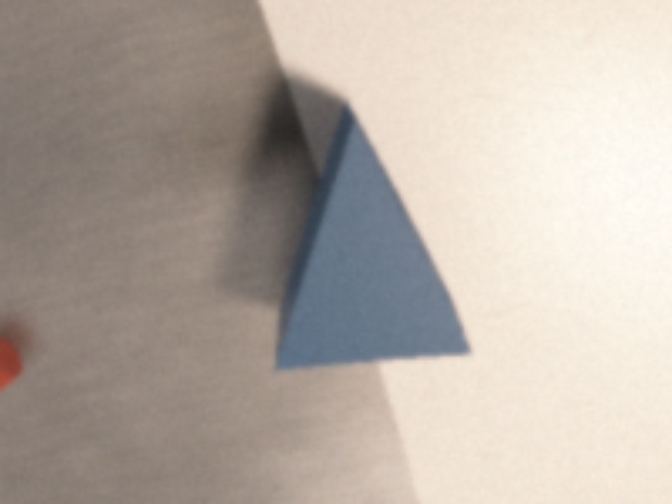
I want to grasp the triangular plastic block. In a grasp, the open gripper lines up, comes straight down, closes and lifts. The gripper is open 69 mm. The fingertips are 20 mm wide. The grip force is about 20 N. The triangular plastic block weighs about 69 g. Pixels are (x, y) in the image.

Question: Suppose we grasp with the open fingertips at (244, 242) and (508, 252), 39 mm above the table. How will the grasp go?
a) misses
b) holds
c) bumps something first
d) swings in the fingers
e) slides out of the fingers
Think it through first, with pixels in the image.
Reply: Way in: clear.
The fingers overlap it by 3 mm from their tips.
Width at the pads: 35 mm
Once gripped, the pads press on it about 25° from head-on.
Weight: about 69 g
Center of mass: (363, 260), 10 mm horizontally from the middle of where it's gripped
The pads can hold that.
Answer: b
